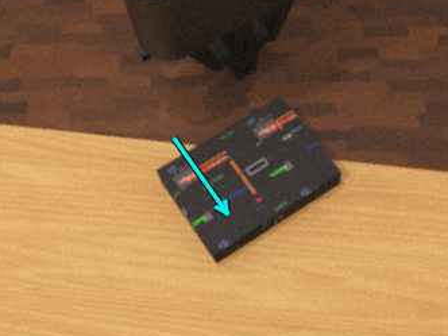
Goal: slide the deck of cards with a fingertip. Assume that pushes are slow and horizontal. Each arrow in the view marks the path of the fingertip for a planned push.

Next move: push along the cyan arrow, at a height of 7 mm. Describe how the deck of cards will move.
It slides, and turns counterclockwise by about 35° (seen from above).
